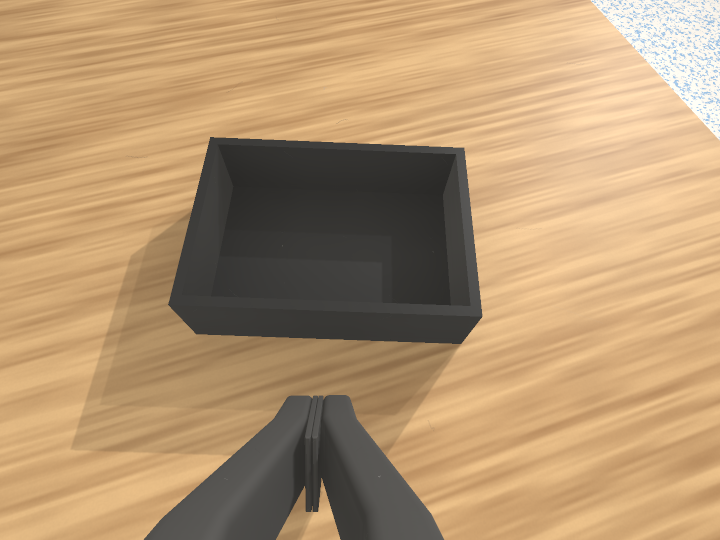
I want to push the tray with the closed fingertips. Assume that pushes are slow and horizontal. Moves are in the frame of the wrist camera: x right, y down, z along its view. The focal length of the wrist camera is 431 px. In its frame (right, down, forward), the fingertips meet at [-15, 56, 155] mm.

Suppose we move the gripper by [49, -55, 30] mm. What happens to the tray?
It slides, and turns counterclockwise by about 30° (seen from above).

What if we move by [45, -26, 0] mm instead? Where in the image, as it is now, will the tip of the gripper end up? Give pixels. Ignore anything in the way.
[443, 353]

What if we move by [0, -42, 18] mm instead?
[322, 305]

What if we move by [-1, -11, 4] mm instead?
[316, 390]
